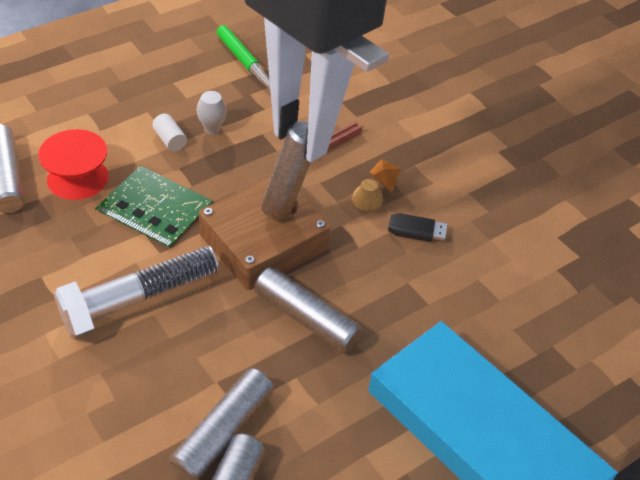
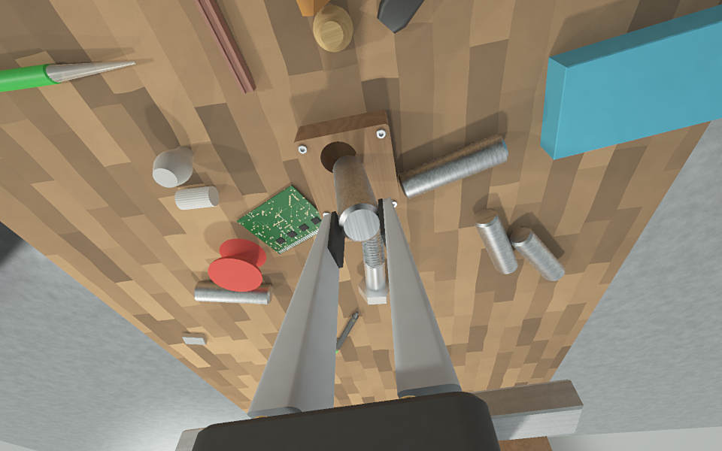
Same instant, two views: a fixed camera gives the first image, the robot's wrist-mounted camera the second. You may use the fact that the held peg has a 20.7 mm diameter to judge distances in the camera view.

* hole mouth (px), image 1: (280, 205)
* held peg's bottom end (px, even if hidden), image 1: (275, 210)
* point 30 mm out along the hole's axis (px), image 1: (281, 173)
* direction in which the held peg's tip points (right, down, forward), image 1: [-0.29, 0.63, 0.72]
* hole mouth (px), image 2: (338, 158)
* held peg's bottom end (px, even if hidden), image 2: (348, 169)
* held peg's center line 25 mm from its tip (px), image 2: (351, 183)
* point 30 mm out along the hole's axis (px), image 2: (337, 184)
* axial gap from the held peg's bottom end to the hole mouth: 3 mm
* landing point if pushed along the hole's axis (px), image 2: (348, 167)
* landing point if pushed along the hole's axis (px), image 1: (275, 213)
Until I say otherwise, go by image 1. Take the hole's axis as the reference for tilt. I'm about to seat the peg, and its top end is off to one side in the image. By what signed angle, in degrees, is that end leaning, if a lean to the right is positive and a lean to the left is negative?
13°
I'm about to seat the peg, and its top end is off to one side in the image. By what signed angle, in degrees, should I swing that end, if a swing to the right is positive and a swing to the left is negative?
-13°
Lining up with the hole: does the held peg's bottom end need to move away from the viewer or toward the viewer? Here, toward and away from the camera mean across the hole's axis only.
away
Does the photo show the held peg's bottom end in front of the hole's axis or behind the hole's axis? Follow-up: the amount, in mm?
8 mm in front
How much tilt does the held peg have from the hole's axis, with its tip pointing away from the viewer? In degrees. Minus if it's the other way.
0
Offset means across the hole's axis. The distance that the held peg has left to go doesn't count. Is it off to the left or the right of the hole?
left
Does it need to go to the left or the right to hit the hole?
right
